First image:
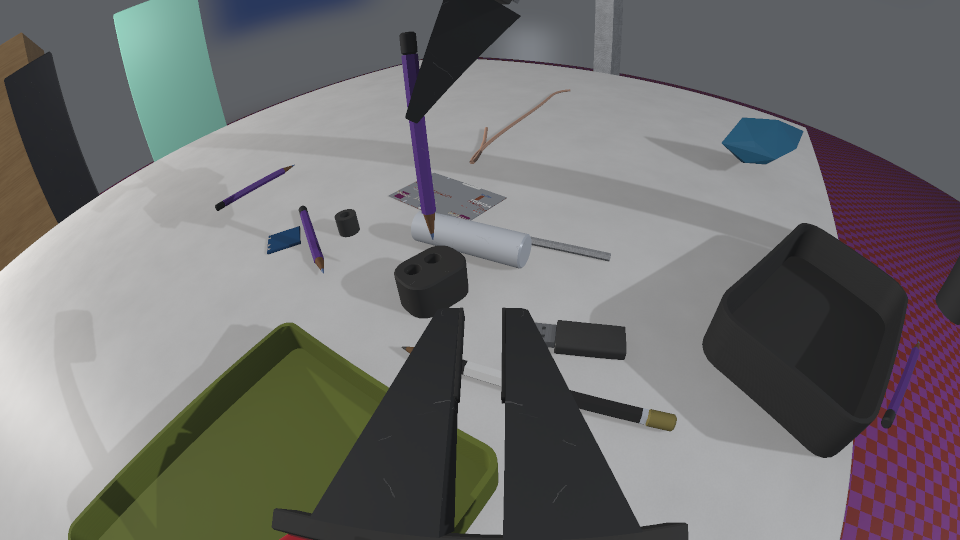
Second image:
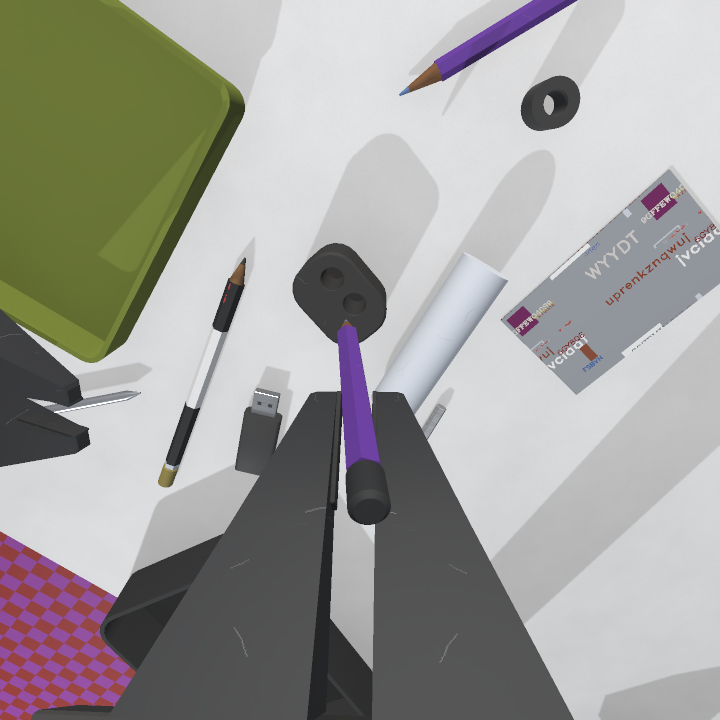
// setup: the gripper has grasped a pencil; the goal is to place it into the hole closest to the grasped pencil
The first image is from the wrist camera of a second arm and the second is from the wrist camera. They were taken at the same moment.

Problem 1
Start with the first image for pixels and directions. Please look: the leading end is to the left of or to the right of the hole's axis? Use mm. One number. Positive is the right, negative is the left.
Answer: 1.7

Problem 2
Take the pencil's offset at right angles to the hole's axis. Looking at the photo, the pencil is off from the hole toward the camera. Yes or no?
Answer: Yes

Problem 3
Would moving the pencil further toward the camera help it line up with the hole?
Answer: No

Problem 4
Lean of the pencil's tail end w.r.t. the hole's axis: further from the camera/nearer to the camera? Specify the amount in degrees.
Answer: further, 6.7°

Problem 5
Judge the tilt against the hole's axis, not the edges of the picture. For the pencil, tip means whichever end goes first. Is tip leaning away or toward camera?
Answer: toward

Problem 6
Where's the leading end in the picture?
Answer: (432, 239)

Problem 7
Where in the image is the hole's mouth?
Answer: (432, 258)

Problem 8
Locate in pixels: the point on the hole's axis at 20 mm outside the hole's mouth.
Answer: (427, 227)

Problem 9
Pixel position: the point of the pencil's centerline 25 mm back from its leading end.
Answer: (426, 195)

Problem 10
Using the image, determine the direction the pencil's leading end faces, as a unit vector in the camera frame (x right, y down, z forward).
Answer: [0.06, 0.84, 0.55]

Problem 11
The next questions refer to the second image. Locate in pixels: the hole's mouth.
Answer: (354, 304)

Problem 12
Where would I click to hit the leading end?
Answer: (345, 320)

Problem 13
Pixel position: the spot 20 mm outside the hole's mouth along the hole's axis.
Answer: (351, 320)

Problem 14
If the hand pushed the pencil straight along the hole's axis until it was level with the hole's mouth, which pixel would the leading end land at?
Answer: (348, 309)

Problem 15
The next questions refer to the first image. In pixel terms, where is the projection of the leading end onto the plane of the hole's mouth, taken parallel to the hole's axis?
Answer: (436, 260)
